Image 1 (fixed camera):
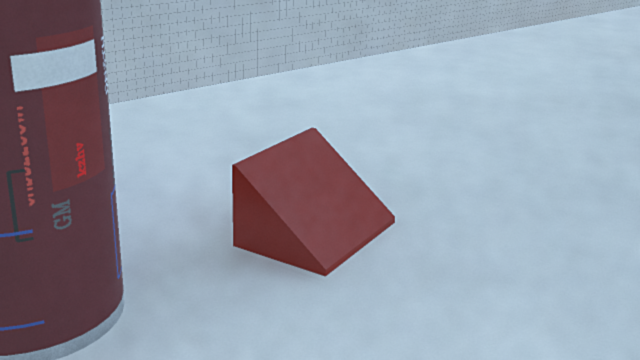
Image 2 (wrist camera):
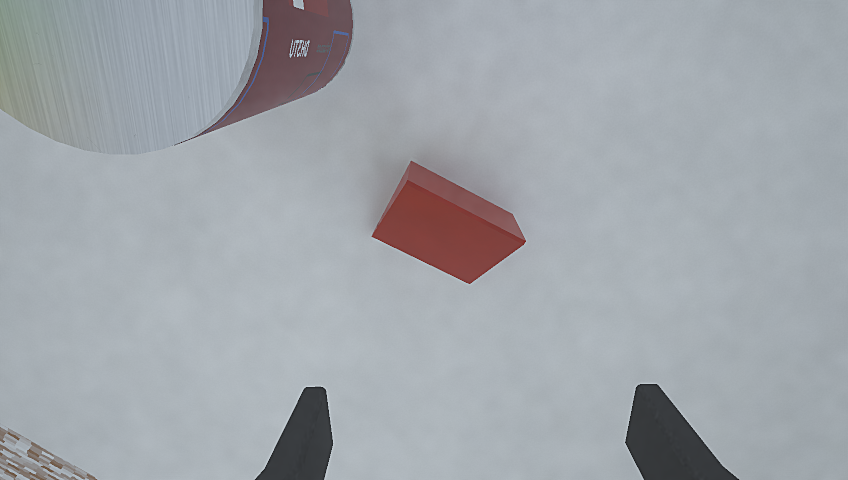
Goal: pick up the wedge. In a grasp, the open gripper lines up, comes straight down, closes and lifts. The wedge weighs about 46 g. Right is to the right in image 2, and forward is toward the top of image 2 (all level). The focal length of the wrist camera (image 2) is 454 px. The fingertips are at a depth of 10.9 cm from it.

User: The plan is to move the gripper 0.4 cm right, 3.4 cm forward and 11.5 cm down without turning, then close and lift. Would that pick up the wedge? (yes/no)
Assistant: no

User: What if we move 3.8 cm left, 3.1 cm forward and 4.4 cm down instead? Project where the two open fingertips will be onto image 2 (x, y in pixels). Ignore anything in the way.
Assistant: (225, 229) and (461, 226)
